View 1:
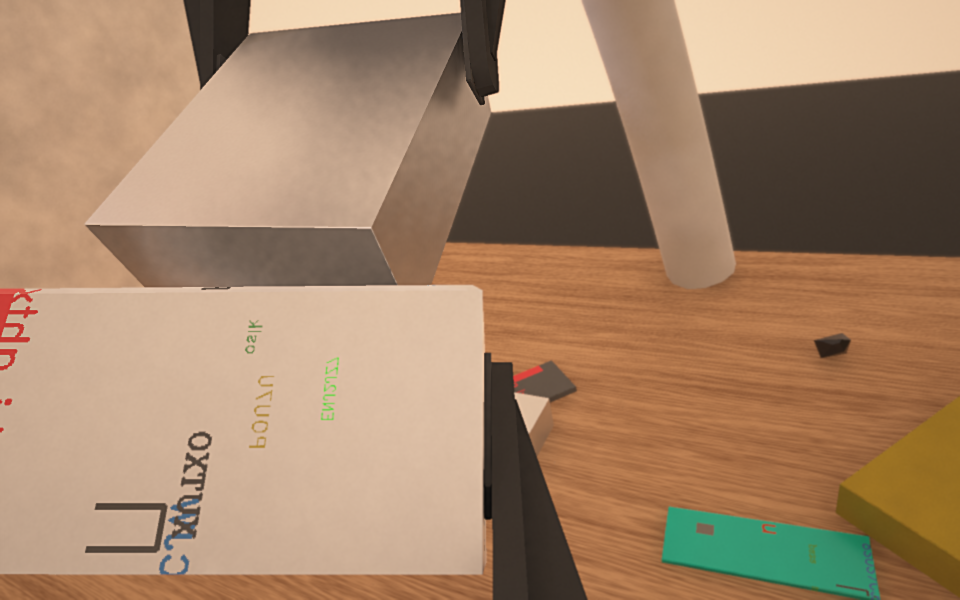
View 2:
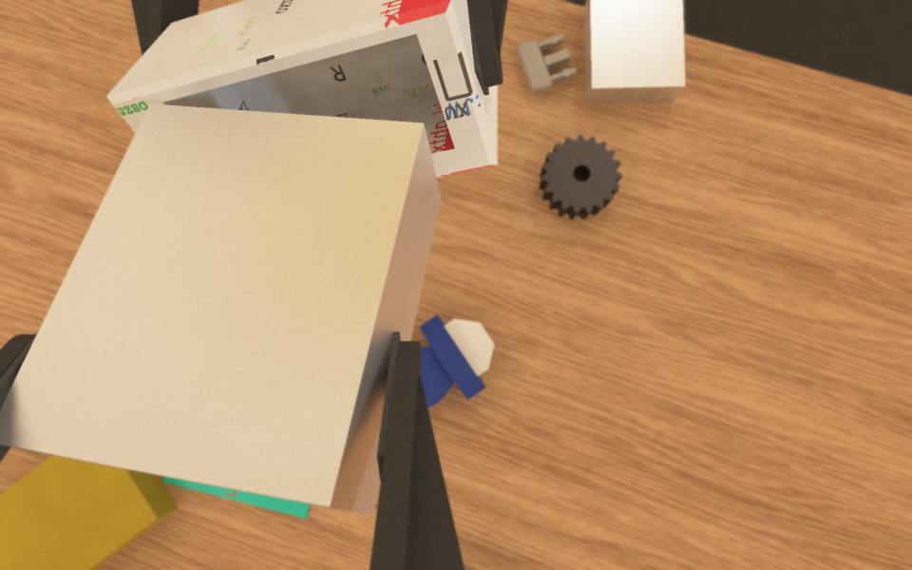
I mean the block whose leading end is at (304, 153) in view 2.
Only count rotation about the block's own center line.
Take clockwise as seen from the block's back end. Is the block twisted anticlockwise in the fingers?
yes
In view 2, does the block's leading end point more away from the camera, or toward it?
away
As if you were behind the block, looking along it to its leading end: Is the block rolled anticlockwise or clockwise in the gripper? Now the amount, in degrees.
7 deg anticlockwise
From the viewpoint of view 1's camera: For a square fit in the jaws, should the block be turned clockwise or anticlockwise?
anticlockwise
